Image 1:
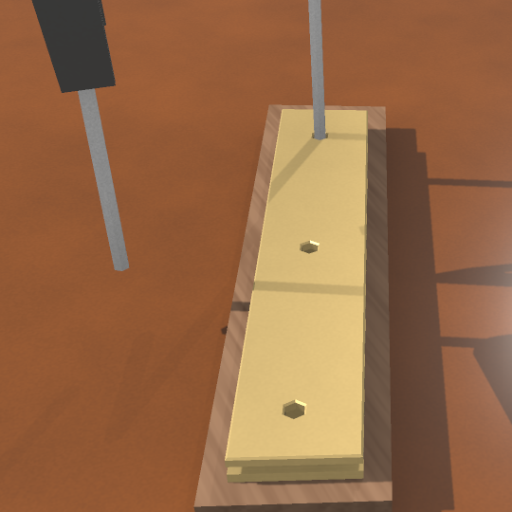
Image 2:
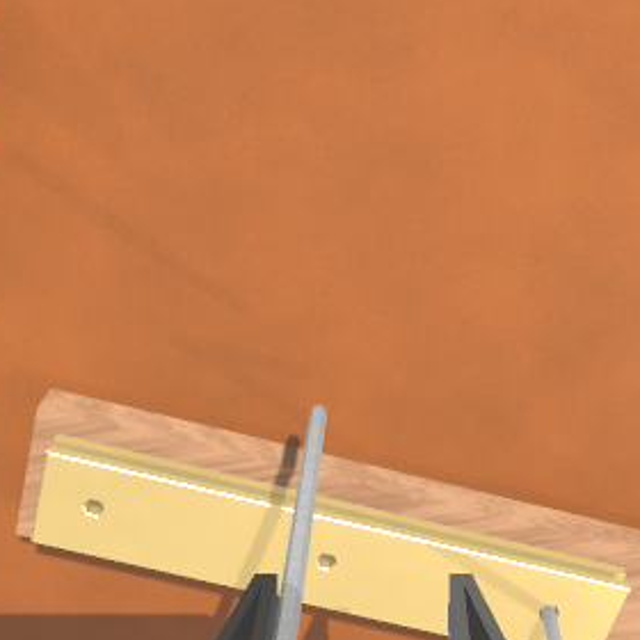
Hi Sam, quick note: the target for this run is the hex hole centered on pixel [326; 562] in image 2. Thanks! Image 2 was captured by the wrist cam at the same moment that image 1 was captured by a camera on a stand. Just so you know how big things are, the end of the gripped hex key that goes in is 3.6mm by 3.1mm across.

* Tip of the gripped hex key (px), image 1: (121, 267)
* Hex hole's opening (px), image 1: (309, 246)
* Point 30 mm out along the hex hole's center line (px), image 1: (304, 138)
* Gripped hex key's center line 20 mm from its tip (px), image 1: (106, 192)
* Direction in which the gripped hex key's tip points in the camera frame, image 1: [-0.07, 0.80, 0.59]
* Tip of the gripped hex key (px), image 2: (318, 411)
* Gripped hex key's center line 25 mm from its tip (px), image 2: (306, 496)
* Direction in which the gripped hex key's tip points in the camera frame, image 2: [0.01, -0.33, 0.94]
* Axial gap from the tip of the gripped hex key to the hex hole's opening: 3.2 mm
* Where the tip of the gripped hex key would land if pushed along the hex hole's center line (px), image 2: (320, 402)
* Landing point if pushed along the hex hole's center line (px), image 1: (124, 278)
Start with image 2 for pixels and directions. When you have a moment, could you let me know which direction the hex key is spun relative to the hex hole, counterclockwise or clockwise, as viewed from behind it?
Counterclockwise
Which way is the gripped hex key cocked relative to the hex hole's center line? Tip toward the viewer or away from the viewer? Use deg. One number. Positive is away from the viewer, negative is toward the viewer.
0.0
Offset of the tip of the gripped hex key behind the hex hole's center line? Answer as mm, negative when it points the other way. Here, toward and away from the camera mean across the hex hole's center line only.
-42.0
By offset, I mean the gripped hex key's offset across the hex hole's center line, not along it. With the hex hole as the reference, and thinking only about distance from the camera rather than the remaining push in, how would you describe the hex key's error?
Closer to the camera than the target
